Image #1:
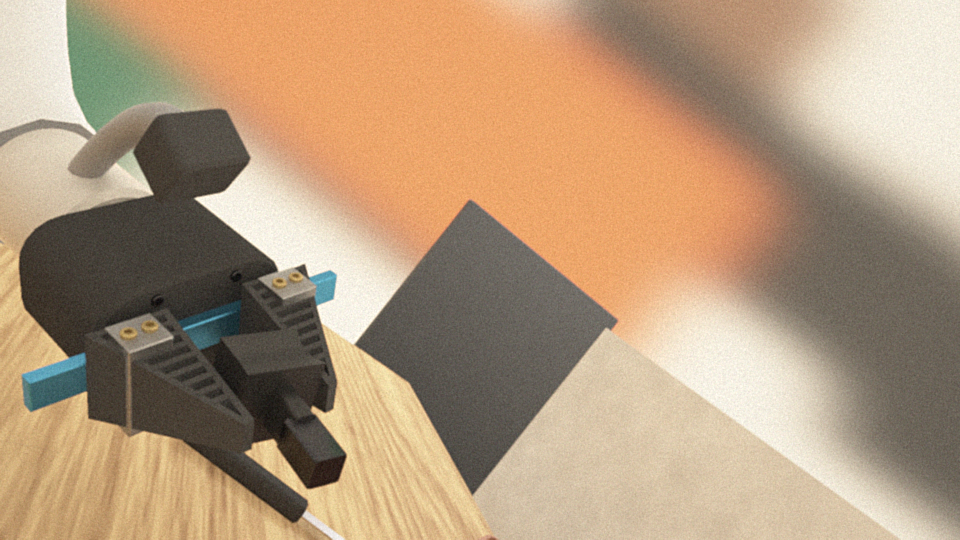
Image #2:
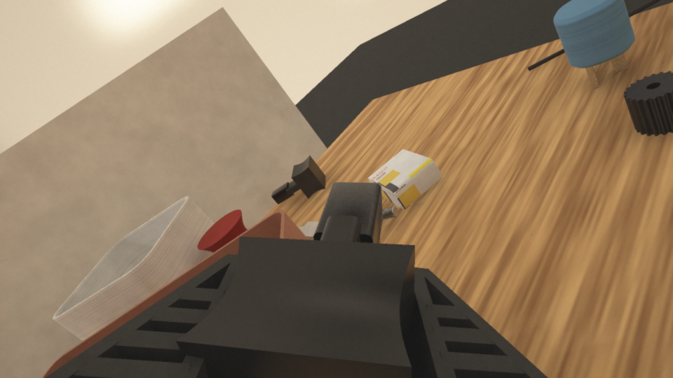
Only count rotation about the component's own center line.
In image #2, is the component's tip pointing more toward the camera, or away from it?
Away
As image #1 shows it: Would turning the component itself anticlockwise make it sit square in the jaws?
Yes
